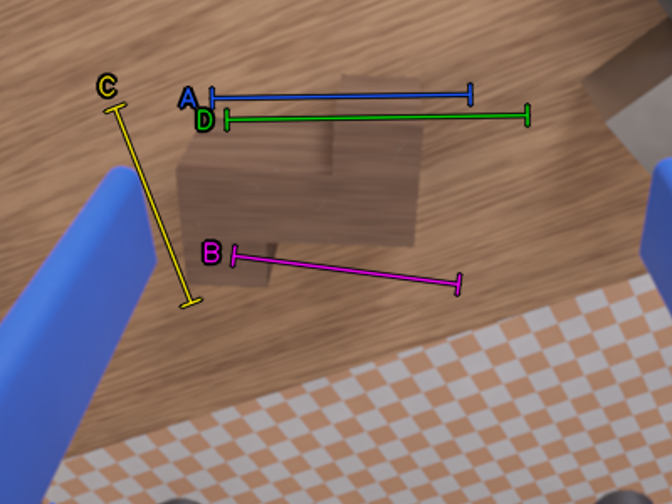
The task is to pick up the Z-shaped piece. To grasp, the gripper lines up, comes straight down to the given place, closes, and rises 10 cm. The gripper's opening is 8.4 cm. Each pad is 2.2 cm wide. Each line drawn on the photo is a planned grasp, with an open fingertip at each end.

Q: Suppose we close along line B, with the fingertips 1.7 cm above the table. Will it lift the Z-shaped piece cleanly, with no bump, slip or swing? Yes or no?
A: No
